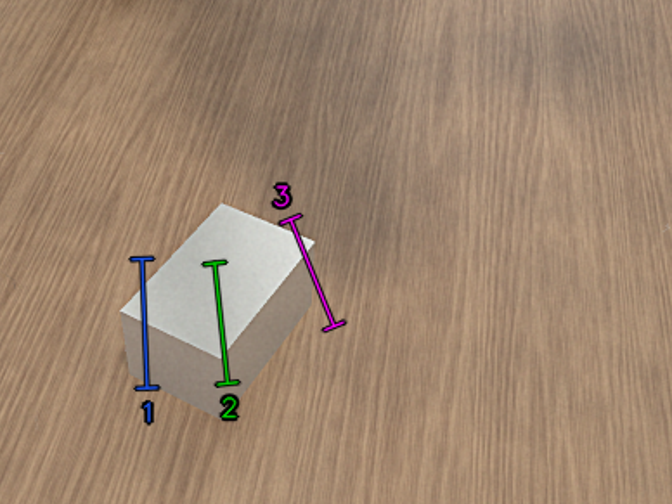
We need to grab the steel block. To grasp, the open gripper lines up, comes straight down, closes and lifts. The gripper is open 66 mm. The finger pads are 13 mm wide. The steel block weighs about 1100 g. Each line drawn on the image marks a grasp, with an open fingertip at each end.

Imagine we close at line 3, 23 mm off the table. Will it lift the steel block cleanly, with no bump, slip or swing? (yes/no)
no
